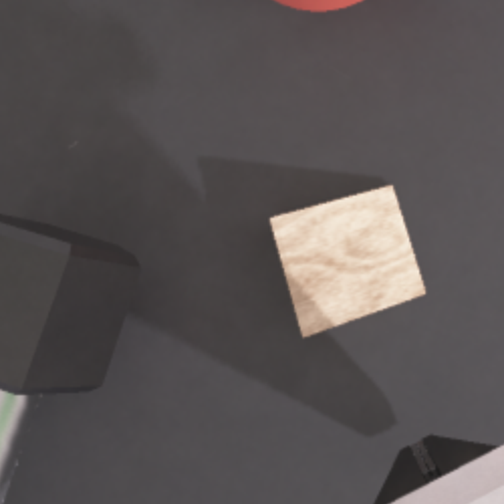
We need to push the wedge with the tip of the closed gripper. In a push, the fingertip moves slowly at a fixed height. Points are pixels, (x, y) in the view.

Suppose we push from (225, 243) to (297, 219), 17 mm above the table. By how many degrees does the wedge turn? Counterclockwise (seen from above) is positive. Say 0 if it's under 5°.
-23
